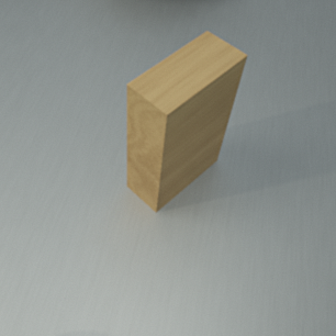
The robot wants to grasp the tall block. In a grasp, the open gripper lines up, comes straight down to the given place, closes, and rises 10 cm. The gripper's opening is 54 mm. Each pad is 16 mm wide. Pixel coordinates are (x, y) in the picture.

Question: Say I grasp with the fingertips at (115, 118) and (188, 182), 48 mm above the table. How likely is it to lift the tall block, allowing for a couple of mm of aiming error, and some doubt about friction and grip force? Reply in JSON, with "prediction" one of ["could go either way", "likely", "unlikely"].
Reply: {"prediction": "likely"}
